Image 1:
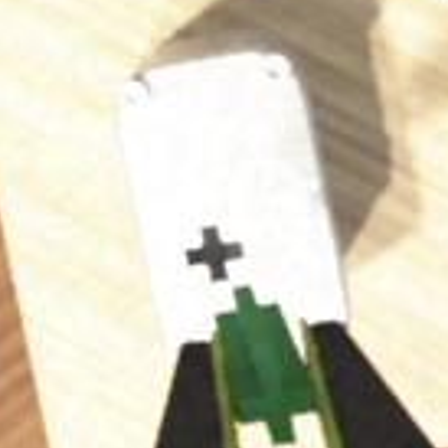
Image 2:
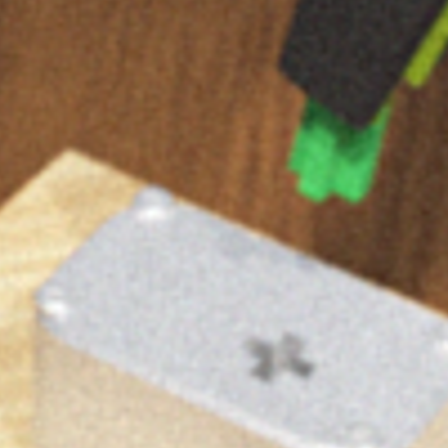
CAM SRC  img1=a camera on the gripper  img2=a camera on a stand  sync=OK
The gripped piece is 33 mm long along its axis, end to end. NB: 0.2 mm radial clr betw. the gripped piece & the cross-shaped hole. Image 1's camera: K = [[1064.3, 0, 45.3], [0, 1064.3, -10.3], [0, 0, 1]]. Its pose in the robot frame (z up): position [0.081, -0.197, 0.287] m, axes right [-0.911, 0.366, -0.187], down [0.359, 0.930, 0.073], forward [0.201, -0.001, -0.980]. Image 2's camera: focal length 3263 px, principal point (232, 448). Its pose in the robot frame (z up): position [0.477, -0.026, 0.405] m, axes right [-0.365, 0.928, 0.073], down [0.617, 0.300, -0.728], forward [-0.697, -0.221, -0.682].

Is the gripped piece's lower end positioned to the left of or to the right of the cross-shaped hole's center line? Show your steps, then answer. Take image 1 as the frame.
Tip at (246, 315), cross-shaped hole at (214, 254)
Gap along the axis ≈ 31.5 mm
Pushed straight in, it lands at (247, 258)
Its miss has a component of 33.0 px right
Scale that way ≈ 5.0 px/mm
Offset = 33.0 / 5.0 = 6.6 mm
Answer: Right

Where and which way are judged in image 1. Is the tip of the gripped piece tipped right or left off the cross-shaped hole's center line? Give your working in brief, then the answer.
Tip at (246, 315)
30 mm back along its center line: (274, 400)
If it were straight, that would be at (246, 391)
The difference has a component of 29.0 px right
At about 7.01 px/mm, that's 29.0 / 7.01 = 4.1 mm
Its tail end leans asin(4.1 / 30) = 8° that way, so its tip points left
Answer: Left

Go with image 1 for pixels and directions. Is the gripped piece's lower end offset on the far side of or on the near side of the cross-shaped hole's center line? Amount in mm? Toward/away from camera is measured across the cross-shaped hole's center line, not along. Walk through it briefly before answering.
Image 1: tip at (246, 315), cross-shaped hole at (214, 254)
Image 2: tip at (327, 182), cross-shaped hole at (278, 357)
Let g be the gap along the axis, d the offset away from image 1's camera, and s the offset to the right in image 1
s ≈ 6.6 mm
In image 1 it looks 9.6 mm out along the axis: 0.31 g + 0.95 d - 0.04 s = 9.6
In image 2 it looks 26.9 mm out along the axis: 0.75 g - 0.43 d + 0.5 s = 26.9
Solving: g = 31.5 mm, d = 0.1 mm
Answer: 0.1 mm to the far side

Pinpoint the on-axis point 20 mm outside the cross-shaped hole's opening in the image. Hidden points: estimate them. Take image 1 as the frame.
(210, 287)

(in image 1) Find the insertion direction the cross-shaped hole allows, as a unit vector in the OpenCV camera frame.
[0.19, -0.07, 0.98]

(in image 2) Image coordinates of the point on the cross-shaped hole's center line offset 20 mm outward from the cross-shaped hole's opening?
(288, 258)

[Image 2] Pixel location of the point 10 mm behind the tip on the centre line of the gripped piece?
(341, 127)

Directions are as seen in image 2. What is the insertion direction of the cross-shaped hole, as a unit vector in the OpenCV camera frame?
[-0.07, 0.73, 0.68]

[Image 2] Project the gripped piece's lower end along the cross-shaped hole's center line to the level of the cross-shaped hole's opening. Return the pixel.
(308, 340)

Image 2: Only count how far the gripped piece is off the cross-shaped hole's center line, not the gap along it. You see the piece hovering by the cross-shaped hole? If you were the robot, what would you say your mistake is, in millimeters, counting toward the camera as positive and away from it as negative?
-4.9 mm
